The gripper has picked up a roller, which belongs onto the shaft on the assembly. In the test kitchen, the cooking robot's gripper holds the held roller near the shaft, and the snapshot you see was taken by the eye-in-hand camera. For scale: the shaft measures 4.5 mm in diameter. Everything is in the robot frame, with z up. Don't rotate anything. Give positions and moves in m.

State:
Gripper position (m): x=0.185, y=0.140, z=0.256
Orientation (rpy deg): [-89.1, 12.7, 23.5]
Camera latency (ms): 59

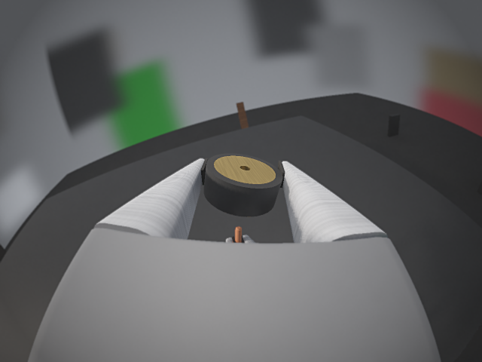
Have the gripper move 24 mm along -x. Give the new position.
x=0.161, y=0.140, z=0.256
